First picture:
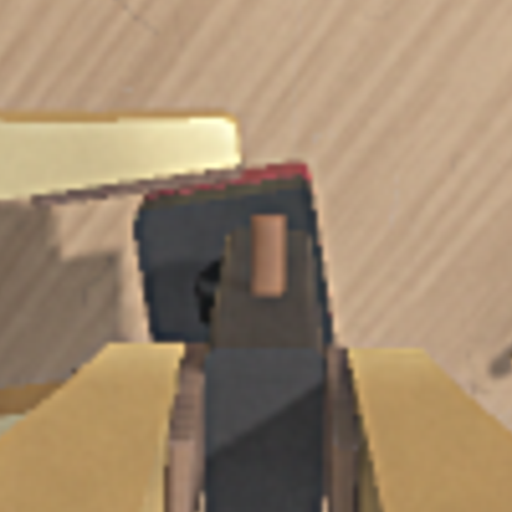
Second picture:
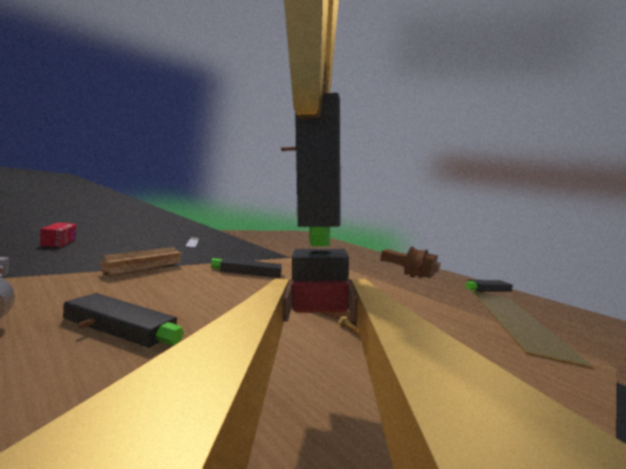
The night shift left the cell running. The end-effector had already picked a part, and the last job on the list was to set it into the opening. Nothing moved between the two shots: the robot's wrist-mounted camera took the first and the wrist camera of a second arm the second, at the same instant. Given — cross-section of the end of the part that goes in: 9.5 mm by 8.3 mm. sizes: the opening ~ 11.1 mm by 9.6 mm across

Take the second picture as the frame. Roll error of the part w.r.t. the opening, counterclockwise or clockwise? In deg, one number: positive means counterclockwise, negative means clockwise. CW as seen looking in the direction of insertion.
-9

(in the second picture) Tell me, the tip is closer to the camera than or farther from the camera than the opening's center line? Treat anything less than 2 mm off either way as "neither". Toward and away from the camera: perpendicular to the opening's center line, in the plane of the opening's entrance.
farther

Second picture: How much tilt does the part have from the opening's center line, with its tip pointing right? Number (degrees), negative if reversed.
+1

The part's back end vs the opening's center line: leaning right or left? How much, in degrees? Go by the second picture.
left, 1°

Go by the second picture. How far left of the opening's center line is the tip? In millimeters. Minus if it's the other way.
+0.1
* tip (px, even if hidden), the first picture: (268, 293)
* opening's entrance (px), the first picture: (235, 294)
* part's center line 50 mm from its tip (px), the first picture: (265, 411)
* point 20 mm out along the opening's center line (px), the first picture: (231, 335)
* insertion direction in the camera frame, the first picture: [-0.01, -0.10, 0.99]
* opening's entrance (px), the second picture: (320, 252)
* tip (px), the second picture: (319, 245)
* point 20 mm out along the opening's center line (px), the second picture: (320, 207)
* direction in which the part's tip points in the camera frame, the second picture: [0.01, 0.99, 0.11]
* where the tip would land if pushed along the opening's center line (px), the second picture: (319, 251)
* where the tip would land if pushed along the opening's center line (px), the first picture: (268, 288)
